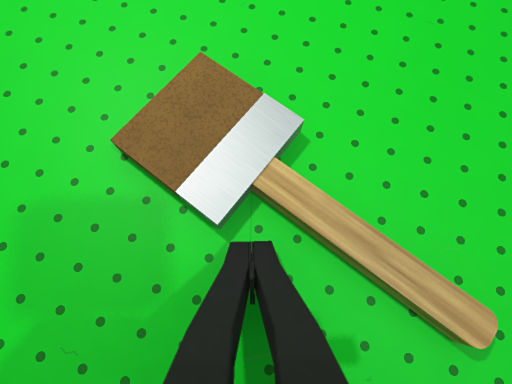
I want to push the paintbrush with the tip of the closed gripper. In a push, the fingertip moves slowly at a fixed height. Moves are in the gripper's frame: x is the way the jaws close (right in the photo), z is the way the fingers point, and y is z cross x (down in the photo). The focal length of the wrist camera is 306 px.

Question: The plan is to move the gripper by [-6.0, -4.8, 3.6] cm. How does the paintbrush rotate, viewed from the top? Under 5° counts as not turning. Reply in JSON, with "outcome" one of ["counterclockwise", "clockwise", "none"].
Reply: {"outcome": "clockwise"}

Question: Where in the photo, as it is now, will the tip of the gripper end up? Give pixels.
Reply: [135, 141]
